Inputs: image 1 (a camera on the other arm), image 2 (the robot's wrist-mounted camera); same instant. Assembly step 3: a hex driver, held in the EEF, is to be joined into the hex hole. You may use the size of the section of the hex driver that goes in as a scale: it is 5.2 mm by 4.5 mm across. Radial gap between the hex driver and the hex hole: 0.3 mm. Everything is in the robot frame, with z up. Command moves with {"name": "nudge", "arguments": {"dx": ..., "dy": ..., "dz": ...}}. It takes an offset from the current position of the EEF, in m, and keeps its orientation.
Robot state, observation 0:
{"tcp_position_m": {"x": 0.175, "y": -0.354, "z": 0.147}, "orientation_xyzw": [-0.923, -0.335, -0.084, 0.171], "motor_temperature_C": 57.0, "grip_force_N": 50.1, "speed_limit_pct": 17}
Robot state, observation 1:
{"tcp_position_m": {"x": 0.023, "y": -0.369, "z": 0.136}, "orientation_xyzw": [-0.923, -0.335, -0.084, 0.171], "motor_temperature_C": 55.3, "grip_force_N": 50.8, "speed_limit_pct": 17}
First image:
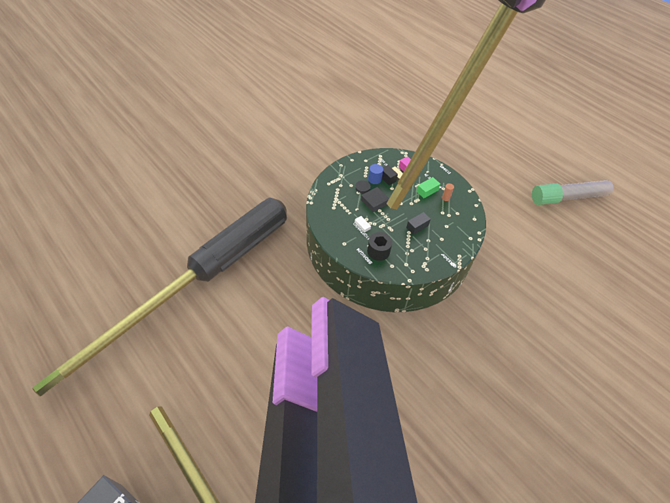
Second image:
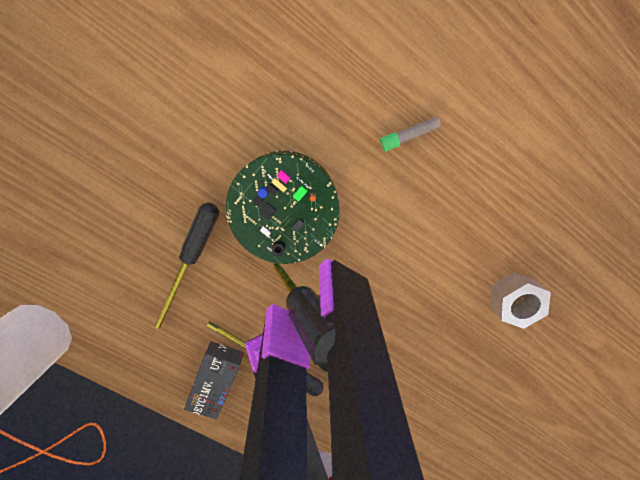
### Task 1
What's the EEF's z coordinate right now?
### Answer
0.136 m
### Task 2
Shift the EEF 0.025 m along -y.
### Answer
{"name": "nudge", "arguments": {"dx": 0.000, "dy": -0.025, "dz": 0.000}}
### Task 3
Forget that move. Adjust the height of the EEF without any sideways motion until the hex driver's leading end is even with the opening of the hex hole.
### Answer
{"name": "nudge", "arguments": {"dx": 0.000, "dy": 0.000, "dz": -0.024}}
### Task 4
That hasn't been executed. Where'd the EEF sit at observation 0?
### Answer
{"x": 0.175, "y": -0.354, "z": 0.147}
